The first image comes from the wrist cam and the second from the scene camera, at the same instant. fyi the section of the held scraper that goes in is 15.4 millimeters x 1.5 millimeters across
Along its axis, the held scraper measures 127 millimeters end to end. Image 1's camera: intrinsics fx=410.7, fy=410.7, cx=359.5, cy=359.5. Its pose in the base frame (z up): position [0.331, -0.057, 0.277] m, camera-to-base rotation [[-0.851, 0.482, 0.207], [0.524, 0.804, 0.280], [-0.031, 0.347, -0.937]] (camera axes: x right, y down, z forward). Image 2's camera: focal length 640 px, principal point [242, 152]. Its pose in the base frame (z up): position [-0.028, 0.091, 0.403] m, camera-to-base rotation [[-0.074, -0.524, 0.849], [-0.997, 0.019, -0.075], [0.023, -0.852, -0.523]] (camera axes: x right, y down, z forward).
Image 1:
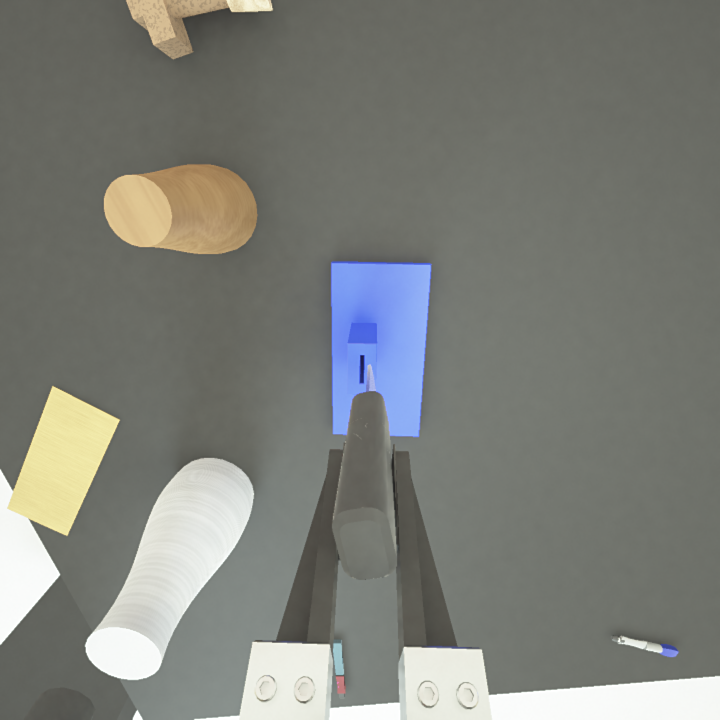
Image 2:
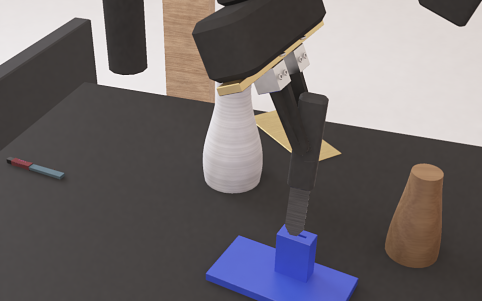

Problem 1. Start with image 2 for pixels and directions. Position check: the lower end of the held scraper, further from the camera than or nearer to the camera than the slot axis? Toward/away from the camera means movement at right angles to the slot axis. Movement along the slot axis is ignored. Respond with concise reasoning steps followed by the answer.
Image 2: tip at [293, 235], slot at [297, 234]
Image 1: tip at [372, 373], slot at [361, 369]
Let g be the gap along the axis, d the offset away from image 2's camera, and s the offset to the right in image 2
s ≈ -3.1 mm
In image 2 it looks -1.1 mm out along the axis: 0.78 g + 0.62 d = -1.1
In image 1 it looks 5.6 mm across the axis (right is positive): -0.91 d - 0.41 s = 5.6
Solving: g = 2.4 mm, d = -4.8 mm
So: Nearer
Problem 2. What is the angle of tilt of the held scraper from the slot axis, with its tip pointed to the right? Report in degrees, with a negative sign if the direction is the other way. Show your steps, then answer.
Tip at [293, 235]
50 mm back along its center line: [300, 185]
If it were straight, that would be at [297, 184]
The difference has a component of 3.6 px to the right
At about 1.31 px/mm, that's 3.6 / 1.31 = 2.7 mm
Its back end leans asin(2.7 / 50) = 3° that way, so its tip points to the left
So: -3
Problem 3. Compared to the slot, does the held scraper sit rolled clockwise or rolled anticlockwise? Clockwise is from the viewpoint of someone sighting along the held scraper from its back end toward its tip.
Anticlockwise
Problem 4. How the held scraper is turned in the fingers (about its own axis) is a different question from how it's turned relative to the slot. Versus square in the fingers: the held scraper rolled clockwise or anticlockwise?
Anticlockwise
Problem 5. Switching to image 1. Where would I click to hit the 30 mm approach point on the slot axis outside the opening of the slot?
[360, 393]
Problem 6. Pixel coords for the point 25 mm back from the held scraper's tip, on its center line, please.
[371, 391]
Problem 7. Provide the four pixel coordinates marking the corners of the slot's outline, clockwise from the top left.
[359, 355], [364, 355], [363, 383], [359, 383]
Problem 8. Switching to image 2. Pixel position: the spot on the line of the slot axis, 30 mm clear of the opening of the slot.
[299, 204]
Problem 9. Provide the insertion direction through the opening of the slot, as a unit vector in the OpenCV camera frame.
[-0.02, 0.85, 0.52]
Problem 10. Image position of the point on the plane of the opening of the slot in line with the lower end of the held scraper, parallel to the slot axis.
[292, 237]
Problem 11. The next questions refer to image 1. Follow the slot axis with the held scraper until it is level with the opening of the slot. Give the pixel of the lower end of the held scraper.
[372, 372]
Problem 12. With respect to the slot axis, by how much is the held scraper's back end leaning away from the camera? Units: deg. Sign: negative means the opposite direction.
-3
